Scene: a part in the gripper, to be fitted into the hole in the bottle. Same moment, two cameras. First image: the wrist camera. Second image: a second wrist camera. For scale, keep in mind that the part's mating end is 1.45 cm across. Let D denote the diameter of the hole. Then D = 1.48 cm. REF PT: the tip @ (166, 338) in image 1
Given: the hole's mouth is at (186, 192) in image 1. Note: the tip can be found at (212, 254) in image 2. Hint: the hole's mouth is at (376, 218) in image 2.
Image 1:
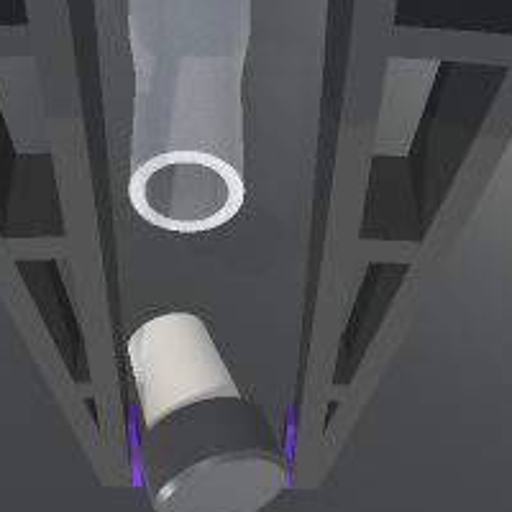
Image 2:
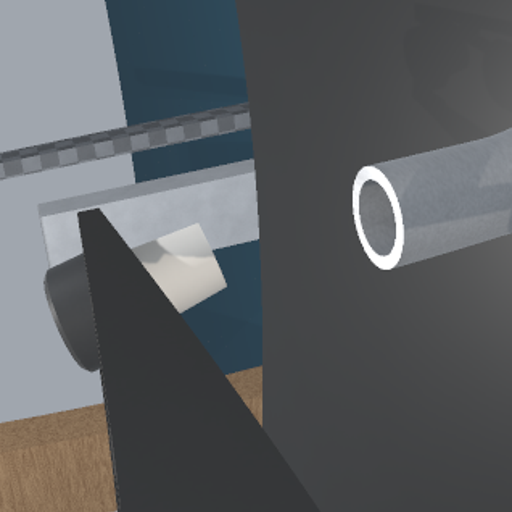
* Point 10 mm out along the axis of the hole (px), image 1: (185, 232)
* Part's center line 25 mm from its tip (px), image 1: (216, 472)
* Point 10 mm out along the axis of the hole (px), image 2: (332, 229)
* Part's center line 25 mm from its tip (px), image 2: (85, 313)
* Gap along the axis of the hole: 35 mm
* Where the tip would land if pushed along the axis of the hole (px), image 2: (384, 213)
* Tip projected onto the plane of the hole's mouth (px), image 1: (171, 182)

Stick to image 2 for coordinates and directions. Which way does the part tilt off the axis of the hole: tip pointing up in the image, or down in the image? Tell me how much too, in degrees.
Up, 13 deg

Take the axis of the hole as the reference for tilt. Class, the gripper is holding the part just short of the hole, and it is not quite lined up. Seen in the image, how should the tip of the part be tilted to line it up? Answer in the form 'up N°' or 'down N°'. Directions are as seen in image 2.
down 13°

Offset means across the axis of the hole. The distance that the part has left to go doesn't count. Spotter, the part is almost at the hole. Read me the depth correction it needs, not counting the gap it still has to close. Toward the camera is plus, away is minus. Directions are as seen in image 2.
-3 mm

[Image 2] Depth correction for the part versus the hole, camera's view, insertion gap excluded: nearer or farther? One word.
farther

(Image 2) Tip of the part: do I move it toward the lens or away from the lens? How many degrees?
Away from the lens, 13°

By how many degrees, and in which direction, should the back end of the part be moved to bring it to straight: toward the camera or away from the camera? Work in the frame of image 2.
13°, toward the camera
